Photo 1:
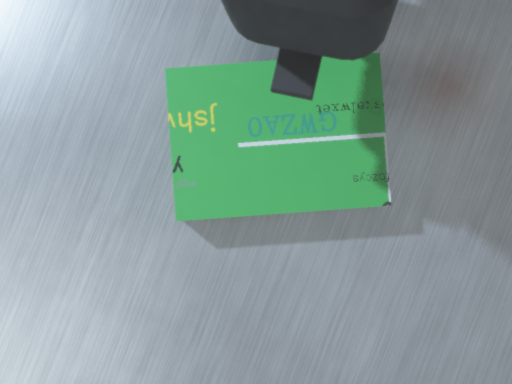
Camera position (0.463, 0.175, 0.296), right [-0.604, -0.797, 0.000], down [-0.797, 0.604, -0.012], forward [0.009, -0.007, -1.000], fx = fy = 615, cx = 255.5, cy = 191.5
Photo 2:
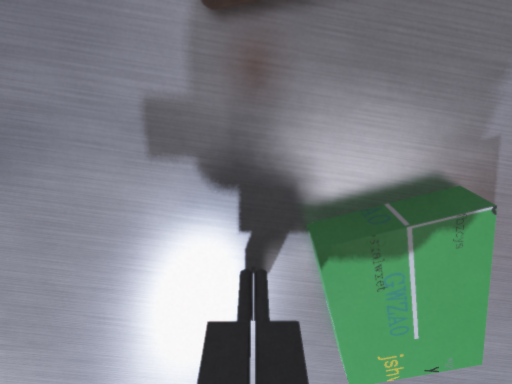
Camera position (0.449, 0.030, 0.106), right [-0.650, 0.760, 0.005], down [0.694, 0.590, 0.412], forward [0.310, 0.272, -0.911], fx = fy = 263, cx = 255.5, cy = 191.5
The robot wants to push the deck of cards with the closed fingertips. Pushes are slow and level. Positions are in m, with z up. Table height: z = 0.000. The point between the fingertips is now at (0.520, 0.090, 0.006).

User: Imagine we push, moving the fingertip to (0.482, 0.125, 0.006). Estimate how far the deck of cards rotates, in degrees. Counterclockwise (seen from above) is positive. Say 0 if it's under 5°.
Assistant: -17

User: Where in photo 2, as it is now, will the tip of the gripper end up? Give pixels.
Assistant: (358, 269)

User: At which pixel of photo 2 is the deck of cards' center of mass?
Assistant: (398, 297)

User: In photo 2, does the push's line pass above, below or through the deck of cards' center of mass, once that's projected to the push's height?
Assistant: Above it
